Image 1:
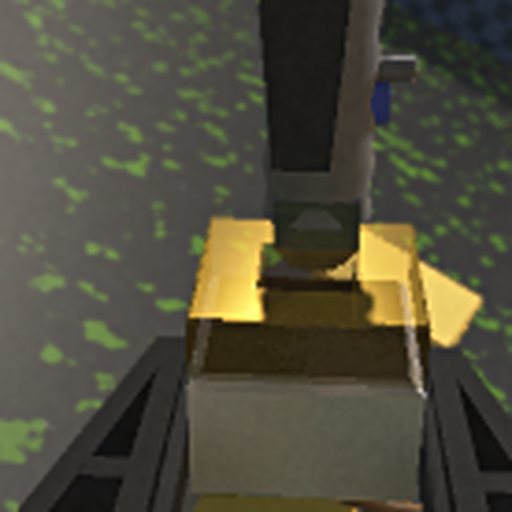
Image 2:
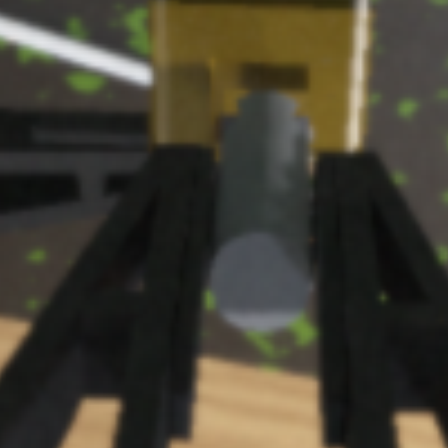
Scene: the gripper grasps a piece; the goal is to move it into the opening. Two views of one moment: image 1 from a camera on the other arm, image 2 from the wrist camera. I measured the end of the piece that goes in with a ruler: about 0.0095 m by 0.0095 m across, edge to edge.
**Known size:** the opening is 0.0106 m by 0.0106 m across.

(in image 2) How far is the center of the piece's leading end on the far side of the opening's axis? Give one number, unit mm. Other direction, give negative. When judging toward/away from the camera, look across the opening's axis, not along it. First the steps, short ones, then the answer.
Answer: Image 2: tip at [266, 111], opening at [257, 105]
Image 1: tip at [315, 261], opening at [309, 266]
Let g be the gap along the axis, d the offset away from image 2's camera, and s the offset to the right in image 2
s ≈ 1.1 mm
In image 2 it looks 0.6 mm out along the axis: 0.5 g + 0.87 d - 0.01 s = 0.6
In image 1 it looks 0.6 mm out along the axis: 0.89 g + 0.46 s = 0.6
Solving: g = 0.1 mm, d = 0.6 mm
So: 0.6
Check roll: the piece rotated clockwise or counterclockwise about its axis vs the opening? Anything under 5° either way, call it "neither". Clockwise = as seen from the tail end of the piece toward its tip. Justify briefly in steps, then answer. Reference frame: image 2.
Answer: Across its tip, its midline runs from [248, 110] to [284, 111]
Matched to the opening, that would run from [248, 110] to [284, 111]
So it's rolled about 0°
So: neither
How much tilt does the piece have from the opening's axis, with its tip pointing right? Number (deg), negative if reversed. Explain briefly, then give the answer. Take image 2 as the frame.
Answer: Tip at [266, 111]
30 mm back along its center line: [261, 267]
If it were straight, that would be at [261, 268]
The difference has a component of 0.0 px left
At about 10.52 px/mm, that's 0.0 / 10.52 = 0.0 mm
Its tail end leans asin(0.0 / 30) = 0° that way
So: 0
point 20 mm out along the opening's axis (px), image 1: [314, 95]
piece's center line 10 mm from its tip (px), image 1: [317, 180]
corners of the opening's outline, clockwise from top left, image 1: [265, 245], [354, 247], [357, 290], [260, 287]
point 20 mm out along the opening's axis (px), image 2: [252, 202]
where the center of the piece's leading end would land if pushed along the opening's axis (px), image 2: [266, 110]
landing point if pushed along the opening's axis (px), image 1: [315, 262]
